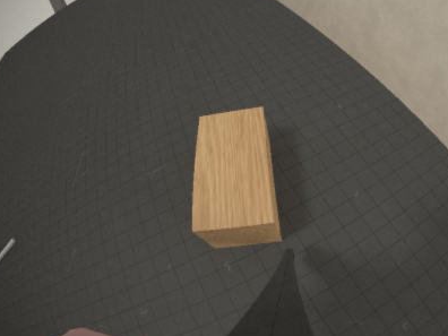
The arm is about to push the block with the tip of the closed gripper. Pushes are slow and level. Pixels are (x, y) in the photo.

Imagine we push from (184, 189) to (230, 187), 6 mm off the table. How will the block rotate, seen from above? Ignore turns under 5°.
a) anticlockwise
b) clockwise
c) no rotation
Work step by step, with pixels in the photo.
In the photo, it goes mostly right.
The center of mass is at (237, 177). Projected to the push's height, it's at (241, 186).
The push's line passes through the center of mass.
Pushing right, through the center of mass, slides it with almost no turn.
Answer: c
